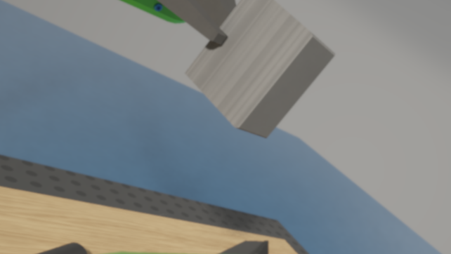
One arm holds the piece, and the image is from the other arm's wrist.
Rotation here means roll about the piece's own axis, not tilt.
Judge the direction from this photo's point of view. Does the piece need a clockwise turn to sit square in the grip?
no
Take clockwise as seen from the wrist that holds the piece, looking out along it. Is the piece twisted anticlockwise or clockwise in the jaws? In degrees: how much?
5.2° anticlockwise
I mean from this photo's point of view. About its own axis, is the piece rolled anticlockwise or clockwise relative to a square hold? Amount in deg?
5.2° clockwise
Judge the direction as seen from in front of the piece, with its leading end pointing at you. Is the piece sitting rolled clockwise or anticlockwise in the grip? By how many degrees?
5.2° clockwise
